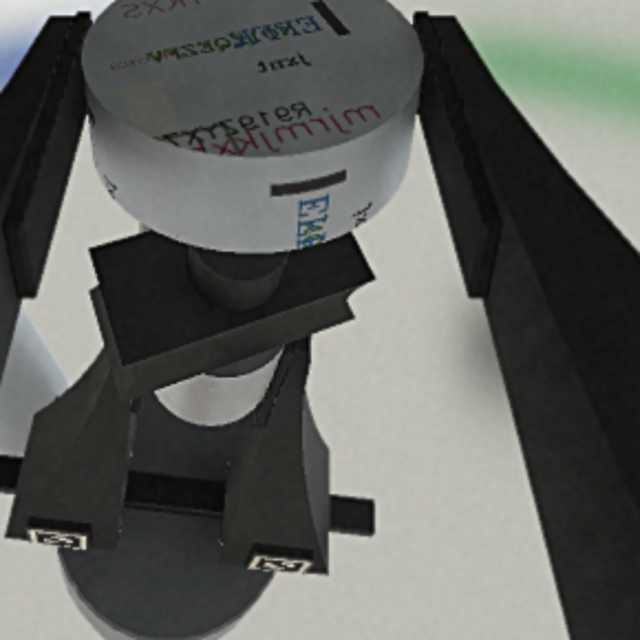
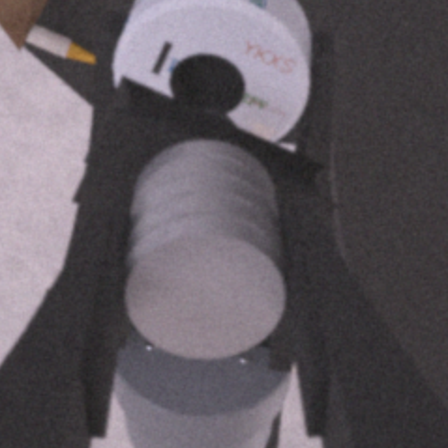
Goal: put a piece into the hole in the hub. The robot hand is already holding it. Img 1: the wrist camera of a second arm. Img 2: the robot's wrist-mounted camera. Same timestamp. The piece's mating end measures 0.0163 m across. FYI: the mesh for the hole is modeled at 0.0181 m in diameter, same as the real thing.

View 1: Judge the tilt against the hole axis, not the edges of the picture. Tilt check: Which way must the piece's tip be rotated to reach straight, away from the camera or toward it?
The tip must be rotated 14° away from the camera.
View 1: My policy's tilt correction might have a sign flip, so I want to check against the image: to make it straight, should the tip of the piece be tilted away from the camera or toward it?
The tip should be tilted away from the camera.
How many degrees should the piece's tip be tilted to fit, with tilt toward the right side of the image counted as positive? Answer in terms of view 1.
-7°
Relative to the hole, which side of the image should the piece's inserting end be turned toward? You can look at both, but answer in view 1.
Left
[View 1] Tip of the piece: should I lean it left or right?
Left.
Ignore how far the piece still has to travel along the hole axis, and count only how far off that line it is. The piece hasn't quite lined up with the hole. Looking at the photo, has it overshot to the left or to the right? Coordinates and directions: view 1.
It has overshot to the left.
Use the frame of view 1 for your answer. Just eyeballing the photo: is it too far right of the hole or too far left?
It's too far left.
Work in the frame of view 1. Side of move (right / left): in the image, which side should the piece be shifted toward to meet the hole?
Right
